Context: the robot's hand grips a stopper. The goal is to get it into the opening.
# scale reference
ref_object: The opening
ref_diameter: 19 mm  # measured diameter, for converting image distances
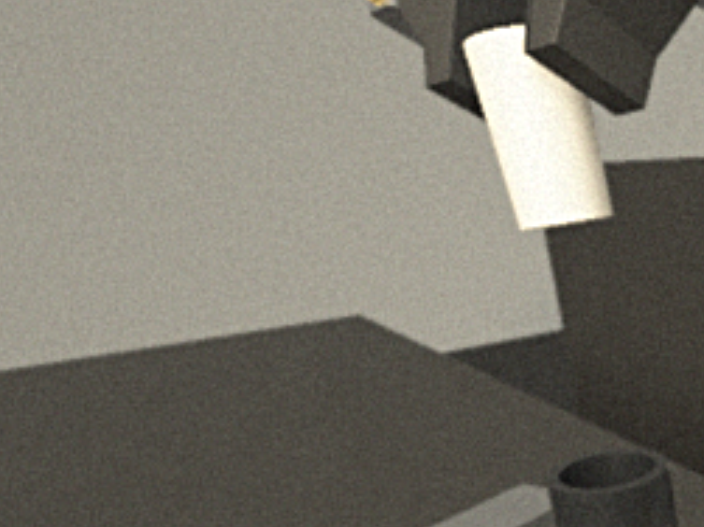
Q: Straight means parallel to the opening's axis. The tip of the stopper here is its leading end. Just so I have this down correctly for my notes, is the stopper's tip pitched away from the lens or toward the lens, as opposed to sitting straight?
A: Toward
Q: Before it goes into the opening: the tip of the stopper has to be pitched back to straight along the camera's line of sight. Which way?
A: Away from the lens
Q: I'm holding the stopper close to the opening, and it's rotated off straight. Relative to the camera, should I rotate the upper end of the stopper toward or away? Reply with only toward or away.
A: toward
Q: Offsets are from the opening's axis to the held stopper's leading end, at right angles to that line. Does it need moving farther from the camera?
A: No.
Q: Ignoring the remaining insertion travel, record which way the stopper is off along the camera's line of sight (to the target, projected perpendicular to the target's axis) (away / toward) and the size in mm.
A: Away, 15.8 mm
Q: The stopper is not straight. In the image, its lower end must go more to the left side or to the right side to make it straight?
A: left
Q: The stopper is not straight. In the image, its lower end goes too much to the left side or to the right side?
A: right
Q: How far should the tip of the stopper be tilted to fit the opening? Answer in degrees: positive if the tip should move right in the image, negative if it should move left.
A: -4°
